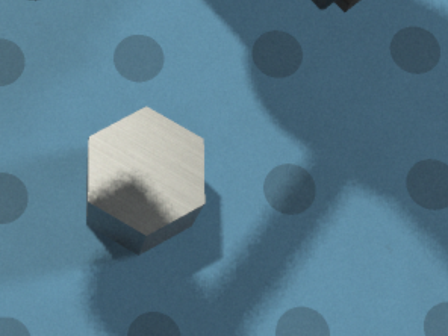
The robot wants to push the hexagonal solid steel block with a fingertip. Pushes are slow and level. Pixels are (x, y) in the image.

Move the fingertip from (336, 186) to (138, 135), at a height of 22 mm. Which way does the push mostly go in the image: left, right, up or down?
left

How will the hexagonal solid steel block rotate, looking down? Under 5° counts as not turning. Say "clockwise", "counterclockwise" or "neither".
counterclockwise
